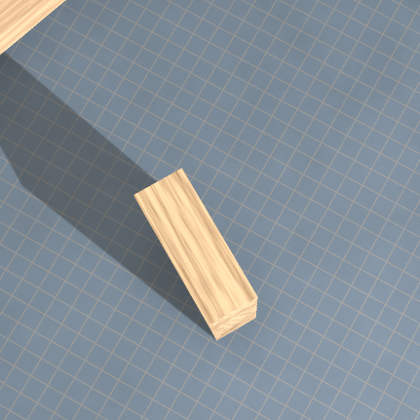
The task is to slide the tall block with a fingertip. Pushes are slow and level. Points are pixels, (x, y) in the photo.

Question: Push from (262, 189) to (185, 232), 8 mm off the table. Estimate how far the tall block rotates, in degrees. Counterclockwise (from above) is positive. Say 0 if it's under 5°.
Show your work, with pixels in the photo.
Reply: In the photo, it goes mostly left.
The center of mass is at (200, 262). Projected to the push's height, it's at (205, 274).
The push's line passes above the center of mass.
Pushing left, above the center of mass, turns it counterclockwise.
Answer: 28
